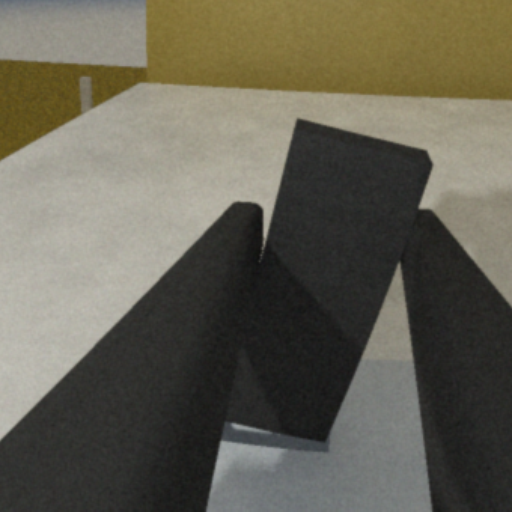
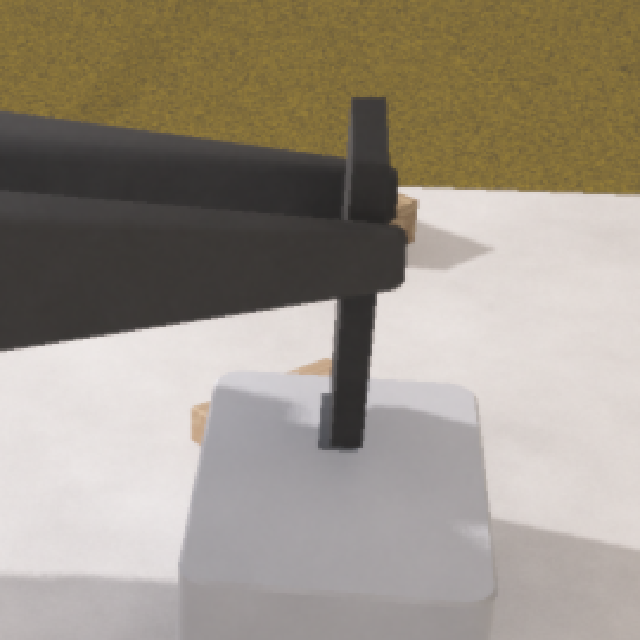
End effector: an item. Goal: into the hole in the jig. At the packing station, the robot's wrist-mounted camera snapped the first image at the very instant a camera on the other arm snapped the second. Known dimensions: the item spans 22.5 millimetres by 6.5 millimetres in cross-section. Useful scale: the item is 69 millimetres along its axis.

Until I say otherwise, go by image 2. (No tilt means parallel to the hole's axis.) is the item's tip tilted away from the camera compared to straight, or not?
yes
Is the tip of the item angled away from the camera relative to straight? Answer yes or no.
yes
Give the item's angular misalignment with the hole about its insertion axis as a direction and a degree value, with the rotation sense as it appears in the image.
anticlockwise 2 deg
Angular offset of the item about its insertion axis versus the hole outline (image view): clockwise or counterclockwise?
counterclockwise
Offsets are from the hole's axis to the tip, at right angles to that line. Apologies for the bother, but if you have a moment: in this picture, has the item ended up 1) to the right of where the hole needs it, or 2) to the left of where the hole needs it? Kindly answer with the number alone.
1
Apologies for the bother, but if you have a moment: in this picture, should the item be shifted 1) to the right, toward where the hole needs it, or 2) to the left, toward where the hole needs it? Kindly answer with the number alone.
2
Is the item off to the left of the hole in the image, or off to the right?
It's off to the right.
